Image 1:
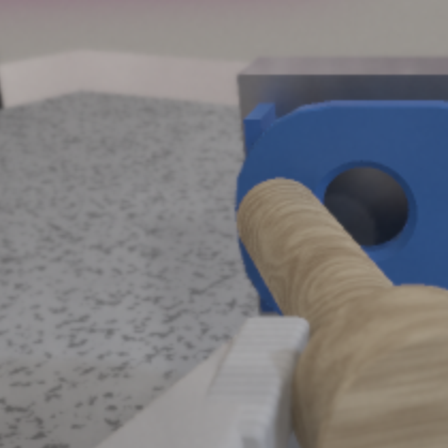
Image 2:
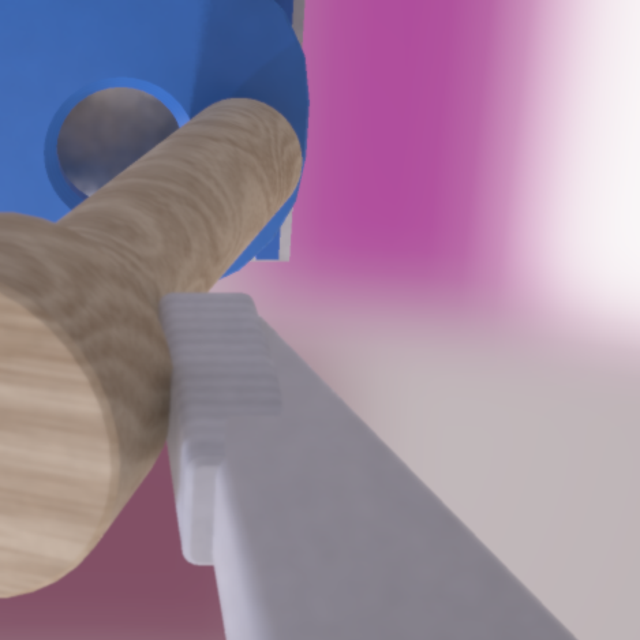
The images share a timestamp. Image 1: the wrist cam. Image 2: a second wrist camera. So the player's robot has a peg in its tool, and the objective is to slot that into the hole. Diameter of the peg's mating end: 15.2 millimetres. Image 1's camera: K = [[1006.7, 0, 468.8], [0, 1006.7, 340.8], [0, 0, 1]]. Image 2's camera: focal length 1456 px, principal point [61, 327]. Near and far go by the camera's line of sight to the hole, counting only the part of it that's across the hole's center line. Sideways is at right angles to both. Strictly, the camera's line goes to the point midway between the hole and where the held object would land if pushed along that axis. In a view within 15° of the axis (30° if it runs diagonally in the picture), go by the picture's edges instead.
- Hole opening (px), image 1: [364, 212]
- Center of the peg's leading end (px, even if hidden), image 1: [277, 218]
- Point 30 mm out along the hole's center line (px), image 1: [345, 270]
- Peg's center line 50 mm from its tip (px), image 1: [350, 320]
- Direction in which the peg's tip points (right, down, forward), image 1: [-0.36, -0.38, 0.85]
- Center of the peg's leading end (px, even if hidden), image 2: [244, 156]
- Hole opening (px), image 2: [120, 153]
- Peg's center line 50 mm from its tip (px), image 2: [110, 282]
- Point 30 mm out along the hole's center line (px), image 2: [131, 224]
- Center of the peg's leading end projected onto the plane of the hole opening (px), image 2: [241, 151]
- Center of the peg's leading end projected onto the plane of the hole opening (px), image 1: [280, 214]

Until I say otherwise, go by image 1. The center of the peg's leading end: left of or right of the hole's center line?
Left

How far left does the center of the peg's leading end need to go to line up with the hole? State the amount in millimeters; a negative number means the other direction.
-13.6

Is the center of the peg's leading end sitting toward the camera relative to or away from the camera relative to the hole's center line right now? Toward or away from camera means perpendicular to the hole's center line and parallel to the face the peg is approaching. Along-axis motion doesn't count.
Away

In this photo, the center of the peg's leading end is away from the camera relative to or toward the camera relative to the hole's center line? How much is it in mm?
Away, 7.0 mm

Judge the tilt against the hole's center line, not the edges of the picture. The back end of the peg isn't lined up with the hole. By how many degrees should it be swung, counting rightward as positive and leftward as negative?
-19°

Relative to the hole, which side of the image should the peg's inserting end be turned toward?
Right
